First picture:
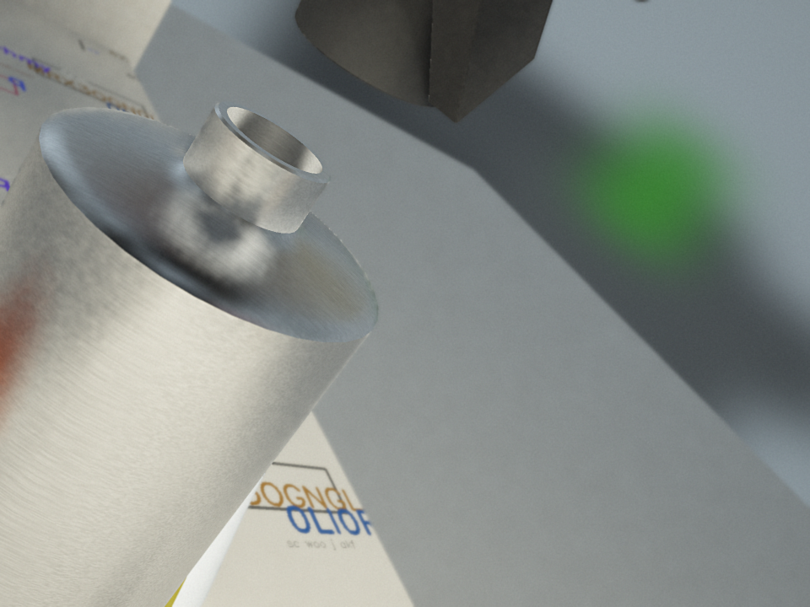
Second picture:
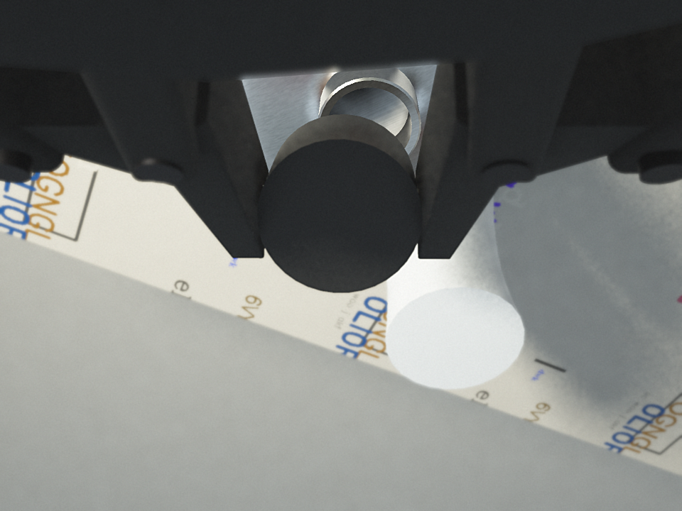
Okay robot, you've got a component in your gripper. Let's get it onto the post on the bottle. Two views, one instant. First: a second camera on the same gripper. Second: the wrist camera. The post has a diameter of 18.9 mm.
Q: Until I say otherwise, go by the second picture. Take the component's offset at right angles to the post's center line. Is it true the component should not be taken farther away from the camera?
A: Yes

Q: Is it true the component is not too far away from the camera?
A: No

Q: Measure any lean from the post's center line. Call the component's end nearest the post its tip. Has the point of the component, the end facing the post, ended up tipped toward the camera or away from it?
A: Away from it

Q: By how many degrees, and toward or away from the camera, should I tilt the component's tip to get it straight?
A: 10.8 degrees, toward the camera.
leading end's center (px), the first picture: (373, 58)
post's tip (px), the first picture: (276, 140)
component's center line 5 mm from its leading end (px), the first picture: (390, 25)
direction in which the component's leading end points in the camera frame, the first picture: [-0.49, 0.73, 0.49]
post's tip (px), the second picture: (369, 128)
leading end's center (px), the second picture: (342, 185)
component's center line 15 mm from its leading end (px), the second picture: (339, 219)
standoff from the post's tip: 17 mm
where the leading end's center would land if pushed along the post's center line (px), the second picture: (344, 139)
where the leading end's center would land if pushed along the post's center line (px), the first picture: (305, 160)

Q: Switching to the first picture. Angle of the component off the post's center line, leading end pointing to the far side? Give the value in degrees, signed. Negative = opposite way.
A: 9.4

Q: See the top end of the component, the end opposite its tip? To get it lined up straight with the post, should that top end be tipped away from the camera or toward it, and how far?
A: Away from the camera, 9.4 degrees.
